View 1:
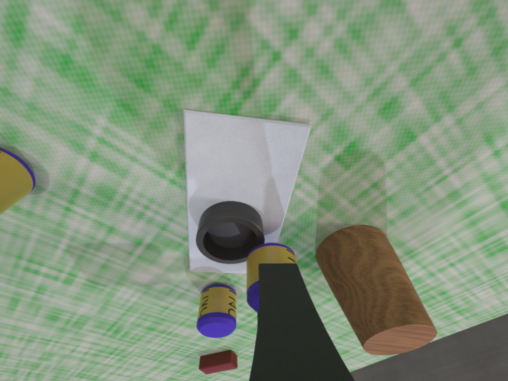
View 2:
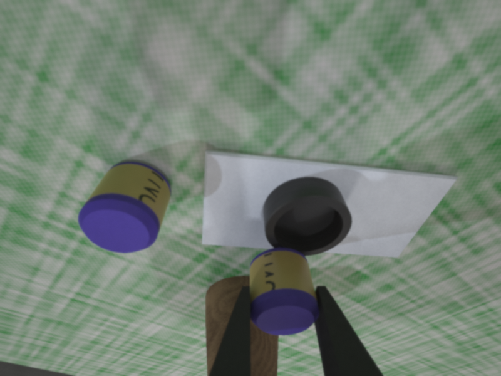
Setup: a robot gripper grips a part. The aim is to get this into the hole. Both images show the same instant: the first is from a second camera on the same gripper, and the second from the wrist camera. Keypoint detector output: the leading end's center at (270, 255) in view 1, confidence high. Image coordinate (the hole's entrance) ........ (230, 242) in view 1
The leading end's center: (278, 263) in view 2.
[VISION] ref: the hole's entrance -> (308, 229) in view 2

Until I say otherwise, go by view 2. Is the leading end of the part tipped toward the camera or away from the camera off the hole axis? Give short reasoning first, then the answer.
Leading end at (278, 263)
20 mm back along its center line: (284, 312)
If it were straight, that would be at (285, 314)
The difference has a component of 1.2 px toward the camera
At about 1.51 px/mm, that's 1.2 / 1.51 = 0.8 mm
Its rear end leans asin(0.8 / 20) = 2° that way, so its leading end points away from the camera
Answer: away
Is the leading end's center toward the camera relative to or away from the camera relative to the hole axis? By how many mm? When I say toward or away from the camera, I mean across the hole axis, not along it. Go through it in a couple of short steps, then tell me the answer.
View 2: leading end at (278, 263), hole at (308, 229)
View 1: leading end at (270, 255), hole at (230, 242)
Let g be the gap along the axis, d the offset away from view 2's camera, and s the offset to the right in view 2
s ≈ -13.0 mm
In view 2 it looks 10.0 mm out along the axis: 0.75 g + 0.66 d + 0.06 s = 10.0
In view 1 it looks 18.8 mm across the axis (right is positive): 0.96 d - 0.29 s = 18.8
Solving: g = 0.6 mm, d = 15.7 mm
Answer: away, 15.7 mm
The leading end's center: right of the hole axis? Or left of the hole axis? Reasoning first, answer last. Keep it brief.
Leading end at (278, 263), hole at (308, 229)
Gap along the axis ≈ 0.5 mm
Pushed straight in, it lands at (278, 262)
Its miss has a component of 35.3 px left
Scale that way ≈ 2.71 px/mm
Offset = 35.3 / 2.71 = 13.0 mm
Answer: left
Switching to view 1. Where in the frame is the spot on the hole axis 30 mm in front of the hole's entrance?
(228, 311)
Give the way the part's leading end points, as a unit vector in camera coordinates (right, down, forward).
[-0.01, -0.59, 0.81]
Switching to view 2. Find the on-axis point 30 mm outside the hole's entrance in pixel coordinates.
(331, 314)
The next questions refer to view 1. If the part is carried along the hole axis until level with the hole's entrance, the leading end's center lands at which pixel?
(270, 254)
